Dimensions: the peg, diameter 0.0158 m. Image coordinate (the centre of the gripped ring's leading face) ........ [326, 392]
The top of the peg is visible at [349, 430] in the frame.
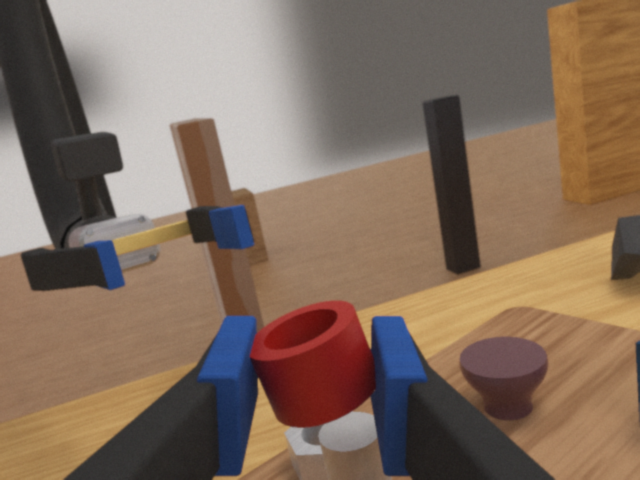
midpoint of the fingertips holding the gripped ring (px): [313, 356]
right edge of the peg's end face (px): [380, 423]
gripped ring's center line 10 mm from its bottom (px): [311, 355]
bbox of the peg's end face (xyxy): [318, 412, 381, 451]
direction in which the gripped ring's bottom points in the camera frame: [0.35, 0.91, 0.23]
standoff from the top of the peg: 14.7 mm
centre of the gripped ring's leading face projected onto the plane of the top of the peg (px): [338, 446]
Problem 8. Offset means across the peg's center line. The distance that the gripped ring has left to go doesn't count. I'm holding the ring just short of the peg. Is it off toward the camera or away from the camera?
It's off toward the camera.
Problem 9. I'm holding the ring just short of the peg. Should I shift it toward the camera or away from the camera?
I should shift it away from the camera.
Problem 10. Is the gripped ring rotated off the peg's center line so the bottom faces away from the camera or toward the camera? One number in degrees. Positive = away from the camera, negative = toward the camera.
-1.9
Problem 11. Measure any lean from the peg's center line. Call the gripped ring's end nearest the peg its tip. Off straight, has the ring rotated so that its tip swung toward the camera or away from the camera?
Toward the camera
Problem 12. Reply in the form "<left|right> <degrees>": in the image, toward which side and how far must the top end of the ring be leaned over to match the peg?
right 9.3
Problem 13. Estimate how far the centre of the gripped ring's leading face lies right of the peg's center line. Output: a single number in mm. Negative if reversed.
-3.5
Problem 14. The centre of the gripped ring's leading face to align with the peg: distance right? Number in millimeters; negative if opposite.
3.5
